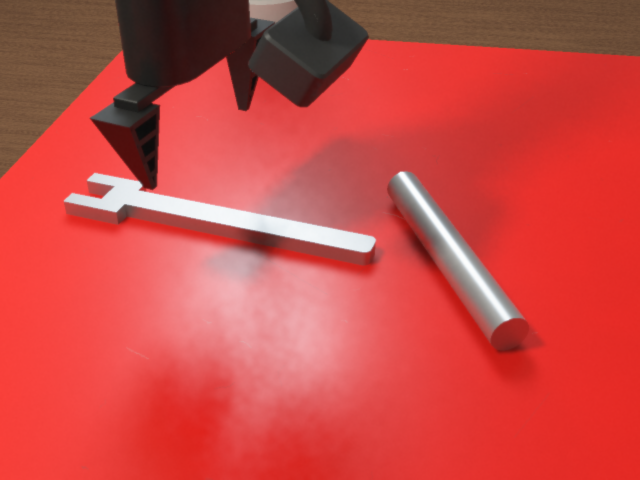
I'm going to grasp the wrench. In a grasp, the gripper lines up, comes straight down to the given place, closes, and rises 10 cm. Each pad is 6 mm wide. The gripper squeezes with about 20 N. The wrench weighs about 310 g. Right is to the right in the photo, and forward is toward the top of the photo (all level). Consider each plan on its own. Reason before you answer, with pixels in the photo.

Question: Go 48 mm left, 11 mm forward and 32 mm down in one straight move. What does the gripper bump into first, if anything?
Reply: Path of the gripper's tip: (200, 145) to (131, 181)
Height above the table: 60 mm to 28 mm
Nothing is in the way.
Answer: Nothing

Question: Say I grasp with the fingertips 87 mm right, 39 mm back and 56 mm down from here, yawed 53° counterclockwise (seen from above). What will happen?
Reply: Open fingertips: (309, 218) and (392, 306)
Their height above the table: 4 mm
Way in: clear.
The fingers overlap it by 6 mm from their tips.
Width at the pads: 30 mm
Once gripped, the pads press on it about 15° from head-on.
Weight: about 310 g
Center of mass: (205, 218), 88 mm horizontally from the middle of where it's gripped
That's more twist than the pads can resist.
Answer: It swings in the fingers, since they grip too far from its center of mass.

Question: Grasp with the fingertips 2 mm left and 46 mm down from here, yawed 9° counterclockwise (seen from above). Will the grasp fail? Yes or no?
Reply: Open fingertips: (171, 256) and (233, 171)
Their height above the table: 14 mm
Way in: clear.
Between the pads: nothing. They close 4 mm short of it.
Answer: Yes

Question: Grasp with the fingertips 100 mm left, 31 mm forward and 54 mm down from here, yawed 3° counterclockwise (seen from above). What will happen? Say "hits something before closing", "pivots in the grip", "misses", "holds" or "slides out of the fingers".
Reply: Open fingertips: (13, 234) and (106, 159)
Their height above the table: 6 mm
Way in: clear.
Between the pads: nothing. They close 4 mm to the side of it.
Answer: misses
